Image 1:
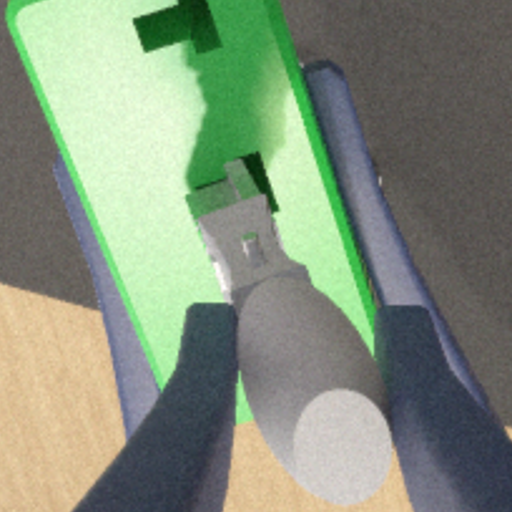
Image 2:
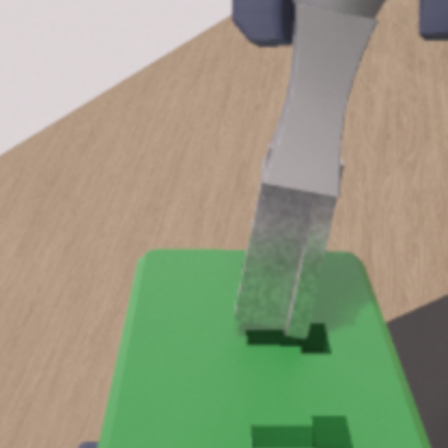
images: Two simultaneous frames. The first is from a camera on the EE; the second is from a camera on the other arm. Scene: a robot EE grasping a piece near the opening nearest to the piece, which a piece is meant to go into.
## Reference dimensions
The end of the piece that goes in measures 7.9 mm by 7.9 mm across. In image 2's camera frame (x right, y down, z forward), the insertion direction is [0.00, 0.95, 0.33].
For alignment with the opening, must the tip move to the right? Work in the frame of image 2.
yes
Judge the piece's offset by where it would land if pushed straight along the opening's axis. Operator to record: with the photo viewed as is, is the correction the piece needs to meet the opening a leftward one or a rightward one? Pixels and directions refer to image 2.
Rightward
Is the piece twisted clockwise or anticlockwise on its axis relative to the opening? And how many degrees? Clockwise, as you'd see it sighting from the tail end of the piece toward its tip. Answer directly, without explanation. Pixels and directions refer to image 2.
2° clockwise
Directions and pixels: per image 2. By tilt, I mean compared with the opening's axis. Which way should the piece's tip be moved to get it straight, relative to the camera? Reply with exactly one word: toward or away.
away
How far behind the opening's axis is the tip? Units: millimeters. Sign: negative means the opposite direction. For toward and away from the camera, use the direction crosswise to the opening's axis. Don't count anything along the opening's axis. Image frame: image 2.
0.8
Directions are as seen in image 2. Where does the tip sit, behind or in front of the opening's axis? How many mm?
0.8 mm behind
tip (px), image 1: (218, 196)
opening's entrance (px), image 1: (235, 192)
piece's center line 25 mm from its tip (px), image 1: (263, 288)
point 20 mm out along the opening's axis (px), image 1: (245, 283)
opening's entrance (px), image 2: (287, 338)
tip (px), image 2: (269, 322)
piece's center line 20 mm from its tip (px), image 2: (306, 144)
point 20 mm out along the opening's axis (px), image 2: (292, 160)
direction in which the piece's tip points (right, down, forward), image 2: [-0.18, 0.95, 0.26]
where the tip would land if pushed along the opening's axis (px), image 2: (269, 334)
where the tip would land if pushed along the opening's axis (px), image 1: (217, 190)
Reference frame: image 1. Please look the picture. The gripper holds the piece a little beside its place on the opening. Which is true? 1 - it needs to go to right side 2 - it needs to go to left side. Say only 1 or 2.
1
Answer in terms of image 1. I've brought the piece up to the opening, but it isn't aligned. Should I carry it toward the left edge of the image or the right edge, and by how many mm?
The right edge, 2.1 mm
